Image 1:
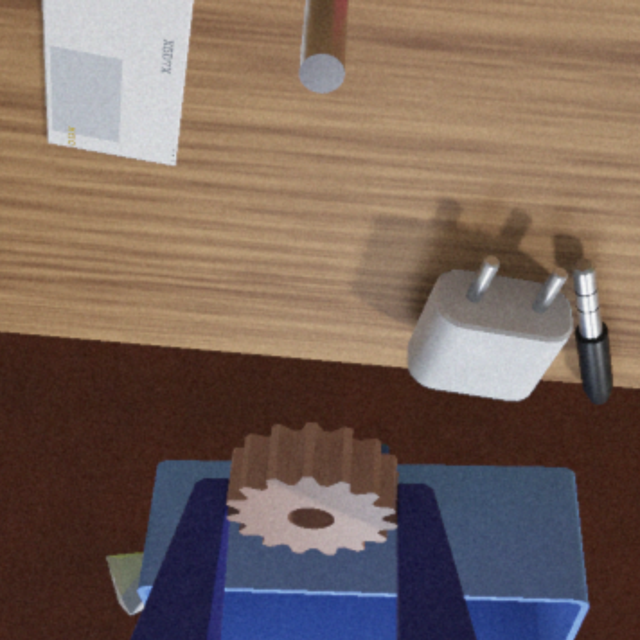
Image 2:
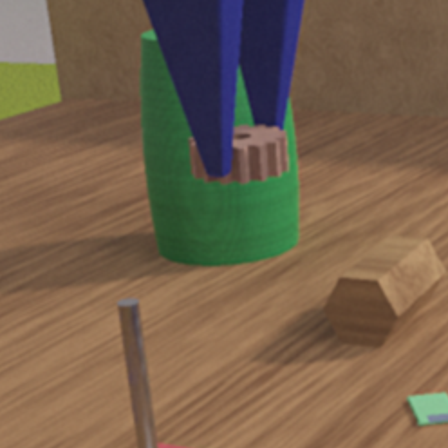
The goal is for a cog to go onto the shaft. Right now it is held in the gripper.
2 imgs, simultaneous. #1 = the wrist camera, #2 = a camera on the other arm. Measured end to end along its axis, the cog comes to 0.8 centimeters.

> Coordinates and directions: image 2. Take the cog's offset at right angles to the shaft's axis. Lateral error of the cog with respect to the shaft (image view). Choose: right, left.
Right
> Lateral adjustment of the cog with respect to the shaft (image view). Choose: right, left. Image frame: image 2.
Left
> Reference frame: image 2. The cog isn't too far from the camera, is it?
No, it isn't.
